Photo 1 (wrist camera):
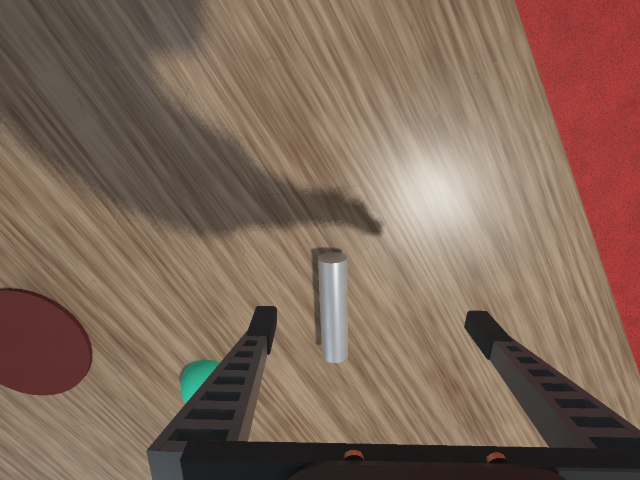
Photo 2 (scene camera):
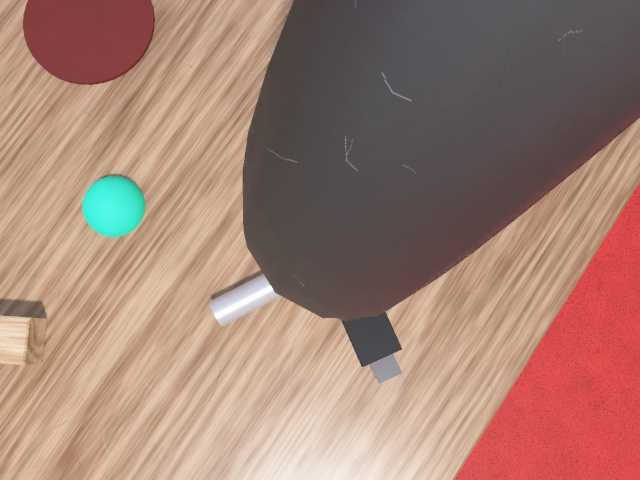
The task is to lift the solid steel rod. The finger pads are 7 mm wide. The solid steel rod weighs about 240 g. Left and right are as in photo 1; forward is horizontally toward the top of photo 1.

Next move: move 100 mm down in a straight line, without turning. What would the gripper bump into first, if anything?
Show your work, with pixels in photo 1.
Path of the gripper's tip: (371, 317) to (352, 245)
Height above the table: 93 mm to -7 mm
After 94 mm, a finger hits the table at (280, 241).
Answer: The table
